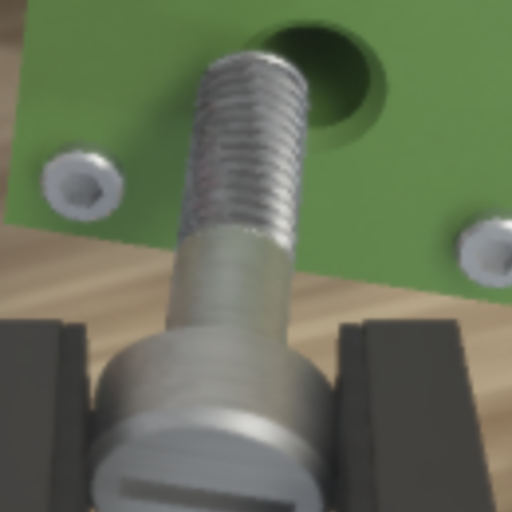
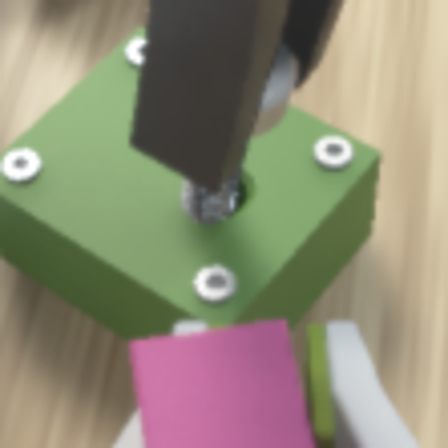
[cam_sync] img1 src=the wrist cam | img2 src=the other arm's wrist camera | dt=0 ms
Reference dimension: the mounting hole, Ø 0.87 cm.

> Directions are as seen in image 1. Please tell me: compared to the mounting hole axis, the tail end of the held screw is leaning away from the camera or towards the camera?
away
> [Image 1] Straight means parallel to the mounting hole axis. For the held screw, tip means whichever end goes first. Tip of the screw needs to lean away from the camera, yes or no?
Yes
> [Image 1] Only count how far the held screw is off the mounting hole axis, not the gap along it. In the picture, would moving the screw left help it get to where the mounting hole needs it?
No
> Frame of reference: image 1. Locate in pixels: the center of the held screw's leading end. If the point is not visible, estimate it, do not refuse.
[254, 89]
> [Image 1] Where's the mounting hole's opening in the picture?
[308, 86]
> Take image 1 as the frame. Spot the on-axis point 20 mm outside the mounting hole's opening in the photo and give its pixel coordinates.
[291, 256]
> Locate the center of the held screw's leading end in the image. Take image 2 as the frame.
[206, 203]
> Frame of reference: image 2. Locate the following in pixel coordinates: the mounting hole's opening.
[219, 189]
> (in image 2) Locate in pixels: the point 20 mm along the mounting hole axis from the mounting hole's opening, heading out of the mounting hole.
[214, 102]
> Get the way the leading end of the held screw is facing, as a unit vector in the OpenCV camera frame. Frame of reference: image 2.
[-0.16, 0.49, 0.86]
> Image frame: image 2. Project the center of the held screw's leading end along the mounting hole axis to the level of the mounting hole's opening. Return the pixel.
[206, 206]
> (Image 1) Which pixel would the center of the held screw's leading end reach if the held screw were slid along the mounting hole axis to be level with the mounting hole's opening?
[255, 83]
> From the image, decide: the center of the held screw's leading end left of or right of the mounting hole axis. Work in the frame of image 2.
left
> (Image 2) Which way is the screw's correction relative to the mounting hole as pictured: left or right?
Right
